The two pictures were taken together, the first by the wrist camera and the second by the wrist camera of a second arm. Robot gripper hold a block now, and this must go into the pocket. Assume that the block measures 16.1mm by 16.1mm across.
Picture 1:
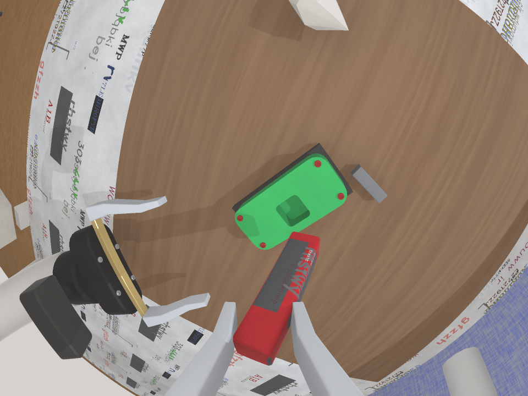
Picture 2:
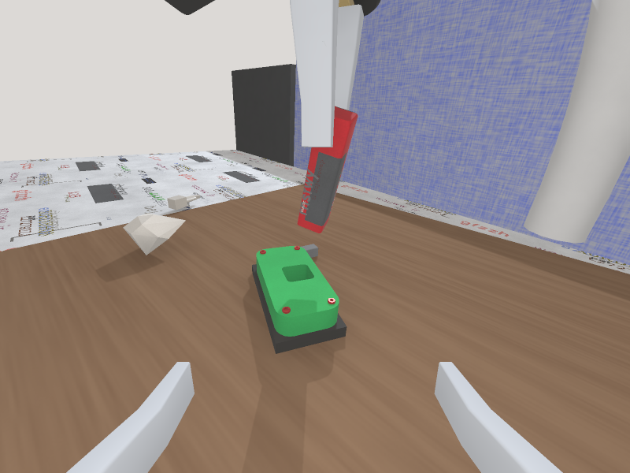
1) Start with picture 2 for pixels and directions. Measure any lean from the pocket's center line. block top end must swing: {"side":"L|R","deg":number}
{"side":"L","deg":7}
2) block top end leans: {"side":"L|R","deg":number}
{"side":"R","deg":7}
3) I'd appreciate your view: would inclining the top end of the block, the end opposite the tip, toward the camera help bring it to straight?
No
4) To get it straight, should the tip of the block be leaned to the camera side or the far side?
Lean it 17° to the camera side.
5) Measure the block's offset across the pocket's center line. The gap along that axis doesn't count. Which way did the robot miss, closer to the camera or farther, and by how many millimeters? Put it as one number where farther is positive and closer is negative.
+8 mm
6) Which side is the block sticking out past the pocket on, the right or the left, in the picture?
right
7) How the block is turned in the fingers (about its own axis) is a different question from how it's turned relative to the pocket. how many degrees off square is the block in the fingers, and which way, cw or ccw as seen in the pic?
4° ccw
